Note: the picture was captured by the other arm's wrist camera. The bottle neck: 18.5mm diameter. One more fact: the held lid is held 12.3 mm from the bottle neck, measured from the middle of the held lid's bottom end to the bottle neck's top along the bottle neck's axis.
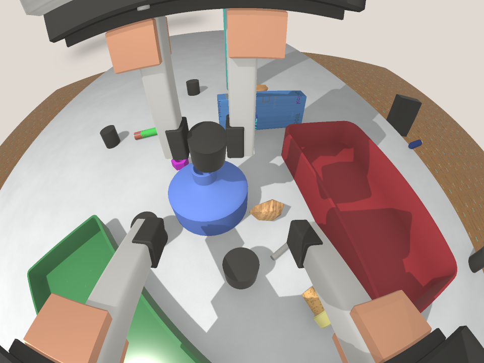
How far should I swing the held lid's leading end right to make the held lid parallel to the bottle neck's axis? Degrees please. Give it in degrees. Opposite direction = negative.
+2.1

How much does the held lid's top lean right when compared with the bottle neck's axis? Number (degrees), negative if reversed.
+2.1

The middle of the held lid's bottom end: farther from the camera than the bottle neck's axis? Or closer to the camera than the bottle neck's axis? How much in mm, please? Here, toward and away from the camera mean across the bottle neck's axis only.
Closer, 4.4 mm

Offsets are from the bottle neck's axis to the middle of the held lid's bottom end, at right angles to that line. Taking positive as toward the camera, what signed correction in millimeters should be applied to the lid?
-4.4 mm

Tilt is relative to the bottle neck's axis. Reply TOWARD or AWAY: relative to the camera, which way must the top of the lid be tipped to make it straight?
AWAY

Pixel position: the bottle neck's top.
[203, 167]

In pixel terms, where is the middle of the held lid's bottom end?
[208, 157]

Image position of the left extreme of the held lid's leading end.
[191, 160]

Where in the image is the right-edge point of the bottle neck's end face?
[215, 165]

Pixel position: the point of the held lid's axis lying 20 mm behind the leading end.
[207, 140]

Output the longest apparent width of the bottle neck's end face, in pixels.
25 px

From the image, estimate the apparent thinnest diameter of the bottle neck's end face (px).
17 px

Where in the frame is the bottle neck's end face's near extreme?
[204, 176]

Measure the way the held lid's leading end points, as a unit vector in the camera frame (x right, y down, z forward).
[-0.10, 0.38, 0.92]

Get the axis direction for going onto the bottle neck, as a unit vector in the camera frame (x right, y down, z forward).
[0.01, 0.66, 0.75]

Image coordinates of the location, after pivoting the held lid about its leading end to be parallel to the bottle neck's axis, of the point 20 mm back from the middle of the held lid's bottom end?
[204, 133]

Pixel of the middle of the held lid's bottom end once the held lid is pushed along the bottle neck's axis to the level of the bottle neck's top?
[210, 170]
